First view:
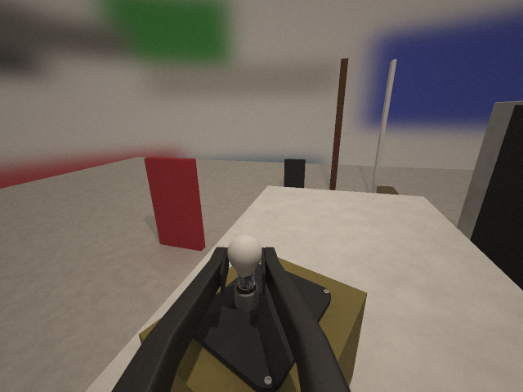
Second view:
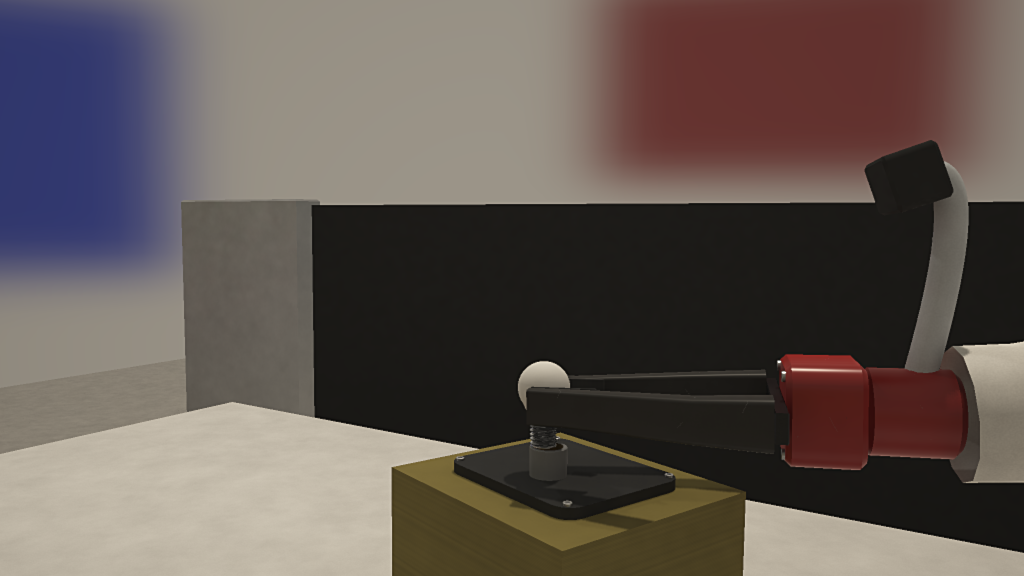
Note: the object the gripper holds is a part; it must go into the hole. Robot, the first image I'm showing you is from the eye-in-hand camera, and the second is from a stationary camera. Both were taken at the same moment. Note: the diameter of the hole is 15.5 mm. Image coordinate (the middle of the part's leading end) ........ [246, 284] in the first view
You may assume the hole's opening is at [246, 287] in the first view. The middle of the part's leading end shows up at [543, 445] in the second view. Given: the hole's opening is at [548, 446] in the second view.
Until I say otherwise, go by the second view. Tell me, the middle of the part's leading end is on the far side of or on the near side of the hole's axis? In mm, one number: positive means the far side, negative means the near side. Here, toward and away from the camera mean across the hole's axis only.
0.5

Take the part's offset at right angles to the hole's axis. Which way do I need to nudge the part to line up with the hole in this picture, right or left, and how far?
Right, 2.7 mm
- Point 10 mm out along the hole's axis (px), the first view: [245, 277]
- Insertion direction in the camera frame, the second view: [-0.01, 1.00, 0.09]
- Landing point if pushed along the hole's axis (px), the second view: [543, 445]
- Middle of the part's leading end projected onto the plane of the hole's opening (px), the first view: [246, 285]

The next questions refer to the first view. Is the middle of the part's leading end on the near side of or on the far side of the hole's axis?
Far side

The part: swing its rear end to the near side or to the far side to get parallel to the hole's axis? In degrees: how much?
0°
